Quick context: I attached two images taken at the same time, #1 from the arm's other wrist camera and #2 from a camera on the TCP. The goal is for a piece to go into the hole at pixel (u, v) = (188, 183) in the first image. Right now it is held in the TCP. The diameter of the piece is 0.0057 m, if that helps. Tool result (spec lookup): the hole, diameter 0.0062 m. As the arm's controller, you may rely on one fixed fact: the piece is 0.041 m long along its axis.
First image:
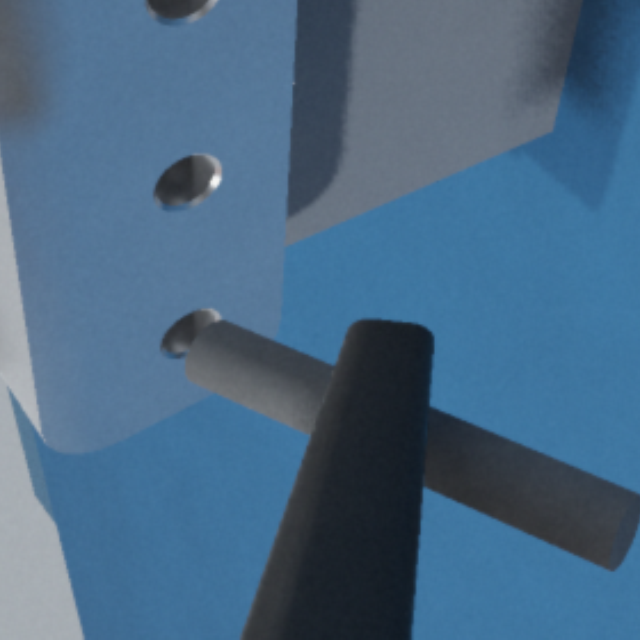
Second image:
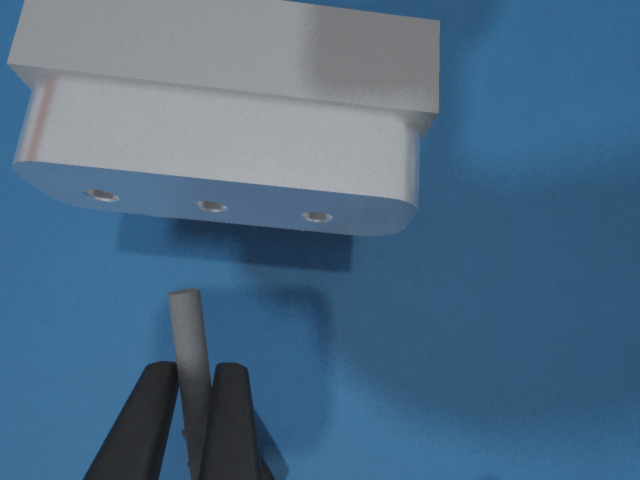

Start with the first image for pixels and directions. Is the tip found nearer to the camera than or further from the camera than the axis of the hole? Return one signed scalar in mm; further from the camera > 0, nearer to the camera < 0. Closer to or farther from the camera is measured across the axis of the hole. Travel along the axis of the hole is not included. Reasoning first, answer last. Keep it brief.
The first image: tip at (210, 351), hole at (188, 183)
The second image: tip at (184, 291), hole at (210, 206)
Let g be the gap along the axis, d the offset away from the first image's camera, and s the offset to the right in the first image
s ≈ -7.9 mm
In the first image it looks 12.7 mm out along the axis: 0.75 g + 0.66 d + 0.03 s = 12.7
In the second image it looks -2.5 mm across the axis (right is positive): -0.82 d + 0.57 s = -2.5
Solving: g = 19.4 mm, d = -2.4 mm
Answer: -2.4

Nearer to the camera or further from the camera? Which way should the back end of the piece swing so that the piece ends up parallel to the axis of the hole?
further

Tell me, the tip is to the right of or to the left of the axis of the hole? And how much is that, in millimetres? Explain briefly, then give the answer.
Tip at (210, 351), hole at (188, 183)
Gap along the axis ≈ 19.4 mm
Pushed straight in, it lands at (105, 221)
Its miss has a component of 88.0 px to the left
Scale that way ≈ 11.15 px/mm
Offset = 88.0 / 11.15 = 7.9 mm
Answer: left, 7.9 mm

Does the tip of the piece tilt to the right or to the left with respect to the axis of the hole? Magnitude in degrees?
left, 21°
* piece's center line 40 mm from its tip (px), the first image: (619, 529)
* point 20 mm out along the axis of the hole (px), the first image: (298, 307)
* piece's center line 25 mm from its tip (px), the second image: (200, 422)
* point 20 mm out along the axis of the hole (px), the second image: (197, 300)
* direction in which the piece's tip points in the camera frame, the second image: [-0.10, -0.99, -0.06]
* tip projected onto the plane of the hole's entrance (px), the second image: (199, 192)
